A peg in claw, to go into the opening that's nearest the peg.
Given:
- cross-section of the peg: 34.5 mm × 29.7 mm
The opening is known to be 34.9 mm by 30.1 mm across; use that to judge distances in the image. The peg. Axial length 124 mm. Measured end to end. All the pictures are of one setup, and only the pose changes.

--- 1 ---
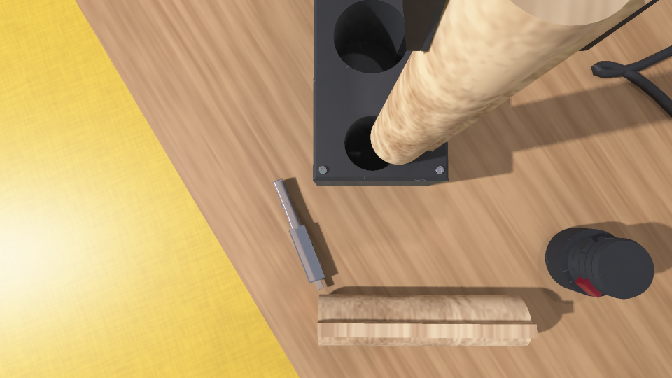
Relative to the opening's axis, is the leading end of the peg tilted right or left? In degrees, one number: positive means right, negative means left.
-3

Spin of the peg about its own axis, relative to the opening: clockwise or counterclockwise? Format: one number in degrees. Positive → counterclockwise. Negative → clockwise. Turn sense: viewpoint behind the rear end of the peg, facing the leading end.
-11

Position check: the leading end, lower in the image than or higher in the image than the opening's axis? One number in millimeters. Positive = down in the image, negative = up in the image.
-3

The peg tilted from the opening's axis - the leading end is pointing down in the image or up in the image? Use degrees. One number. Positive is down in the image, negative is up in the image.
+4
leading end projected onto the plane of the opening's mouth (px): (397, 138)
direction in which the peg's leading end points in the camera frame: [-0.06, 0.12, 0.99]

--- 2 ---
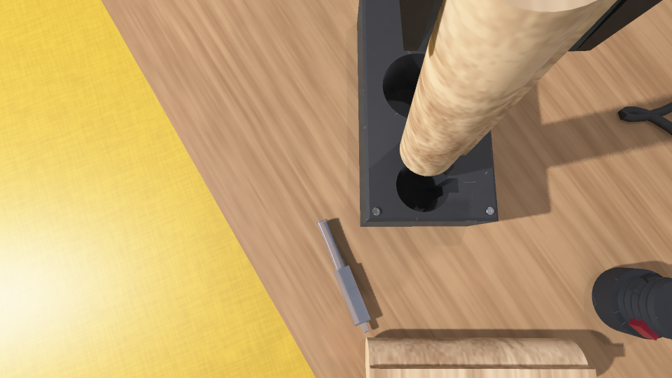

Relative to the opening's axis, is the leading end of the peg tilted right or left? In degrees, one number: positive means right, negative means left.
+5

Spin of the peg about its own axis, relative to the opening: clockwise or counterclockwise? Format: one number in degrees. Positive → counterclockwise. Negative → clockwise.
0

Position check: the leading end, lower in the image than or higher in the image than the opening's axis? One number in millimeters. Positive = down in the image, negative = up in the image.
-17

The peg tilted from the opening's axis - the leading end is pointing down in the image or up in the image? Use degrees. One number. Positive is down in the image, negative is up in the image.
+1
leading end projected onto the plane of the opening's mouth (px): (422, 155)
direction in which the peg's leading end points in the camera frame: [0.09, 0.19, 0.98]

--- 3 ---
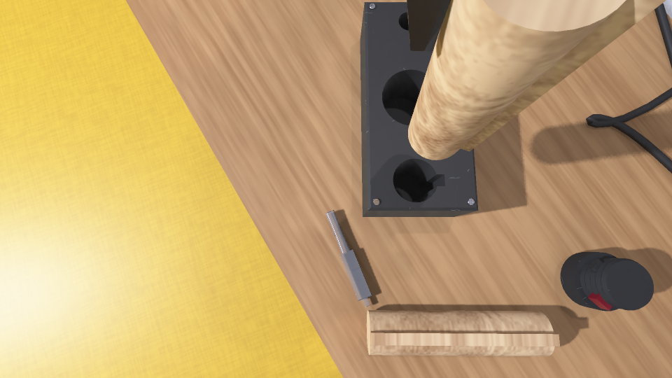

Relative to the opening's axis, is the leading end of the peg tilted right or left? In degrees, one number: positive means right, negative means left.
+7

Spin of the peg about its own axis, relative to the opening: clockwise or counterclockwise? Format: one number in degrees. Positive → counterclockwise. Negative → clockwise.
-21

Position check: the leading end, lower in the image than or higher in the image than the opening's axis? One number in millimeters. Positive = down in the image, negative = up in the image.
-16

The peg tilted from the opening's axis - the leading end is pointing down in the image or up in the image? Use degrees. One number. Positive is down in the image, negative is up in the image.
-4
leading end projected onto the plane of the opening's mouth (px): (414, 157)
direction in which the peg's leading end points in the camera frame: [0.12, 0.10, 0.99]
